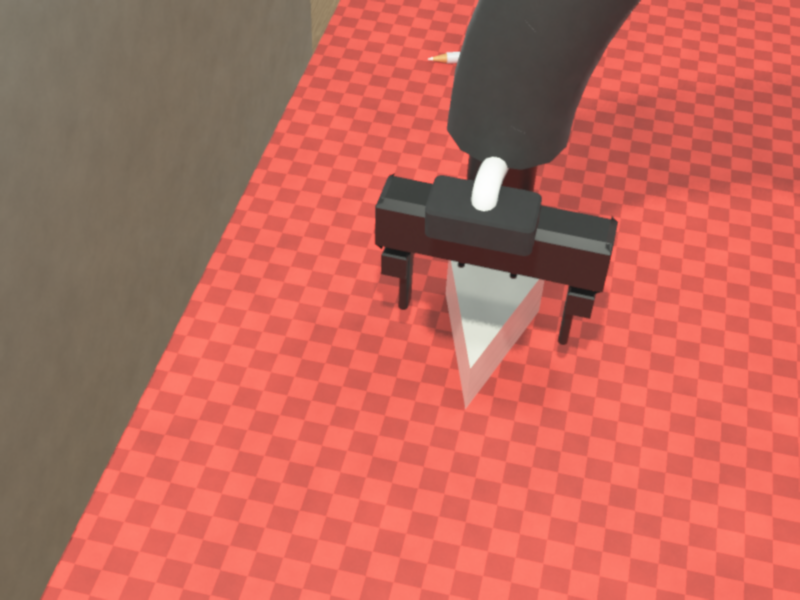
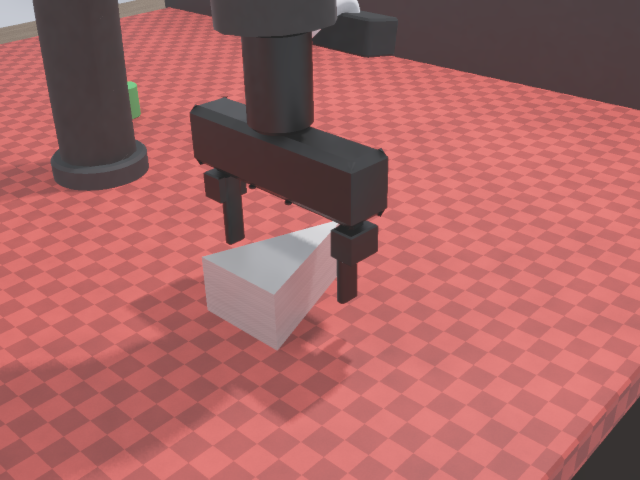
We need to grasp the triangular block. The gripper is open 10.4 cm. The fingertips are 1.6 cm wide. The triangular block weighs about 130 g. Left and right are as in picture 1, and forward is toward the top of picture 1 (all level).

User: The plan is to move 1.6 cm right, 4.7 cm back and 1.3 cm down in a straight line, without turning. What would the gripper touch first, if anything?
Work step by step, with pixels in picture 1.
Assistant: Path of the gripper's tip: (483, 320) to (509, 387)
Height above the table: 2.7 cm to 1.4 cm
Nothing is in the way.
Answer: Nothing
